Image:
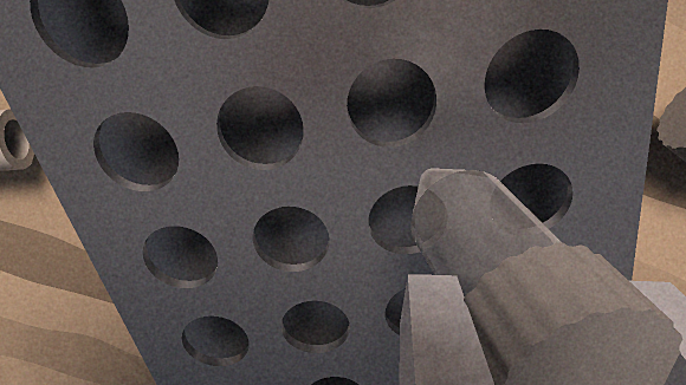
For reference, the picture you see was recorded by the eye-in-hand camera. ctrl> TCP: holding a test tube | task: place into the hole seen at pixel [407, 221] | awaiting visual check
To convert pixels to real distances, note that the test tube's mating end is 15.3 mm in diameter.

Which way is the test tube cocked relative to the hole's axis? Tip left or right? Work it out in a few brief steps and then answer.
Tip at (430, 178)
30 mm back along its center line: (507, 279)
If it were straight, that would be at (465, 281)
The difference has a component of 42.8 px right
At about 8.27 px/mm, that's 42.8 / 8.27 = 5.2 mm
Its rear end leans asin(5.2 / 30) = 10° that way, so its tip points left
Final answer: Left
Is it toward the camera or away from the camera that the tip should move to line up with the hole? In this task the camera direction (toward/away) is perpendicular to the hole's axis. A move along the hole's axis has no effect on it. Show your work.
Tip at (430, 178), hole at (407, 221)
Gap along the axis ≈ 10.8 mm
Pushed straight in, it lands at (422, 154)
Its miss has a component of 60.7 px toward the camera
Scale that way ≈ 4.55 px/mm
Offset = 60.7 / 4.55 = 13.3 mm
Final answer: Away
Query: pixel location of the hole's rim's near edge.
(398, 187)
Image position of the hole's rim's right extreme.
(446, 210)
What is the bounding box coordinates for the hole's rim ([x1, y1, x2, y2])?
[368, 185, 447, 254]
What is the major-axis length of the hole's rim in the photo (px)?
80 px
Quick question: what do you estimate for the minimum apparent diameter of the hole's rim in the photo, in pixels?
68 px
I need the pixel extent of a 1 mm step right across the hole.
5.0
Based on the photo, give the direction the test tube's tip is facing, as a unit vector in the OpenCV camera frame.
[-0.16, -0.54, 0.83]
